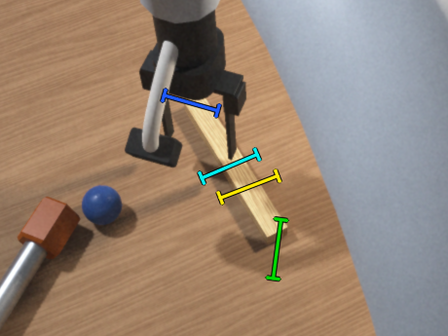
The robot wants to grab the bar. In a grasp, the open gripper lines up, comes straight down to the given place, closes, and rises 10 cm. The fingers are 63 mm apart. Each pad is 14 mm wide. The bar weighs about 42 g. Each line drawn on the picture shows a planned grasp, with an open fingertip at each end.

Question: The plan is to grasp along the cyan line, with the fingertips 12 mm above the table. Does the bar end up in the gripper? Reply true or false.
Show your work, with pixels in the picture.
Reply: Open fingertips: (201, 178) and (257, 154)
Way in: clear.
The fingers overlap it by 5 mm from their tips.
Width at the pads: 21 mm
Once gripped, the pads press on it head-on.
Weight: about 42 g
Center of mass: (233, 165), 2 mm horizontally from the middle of where it's gripped
The pads can hold that.
Answer: true
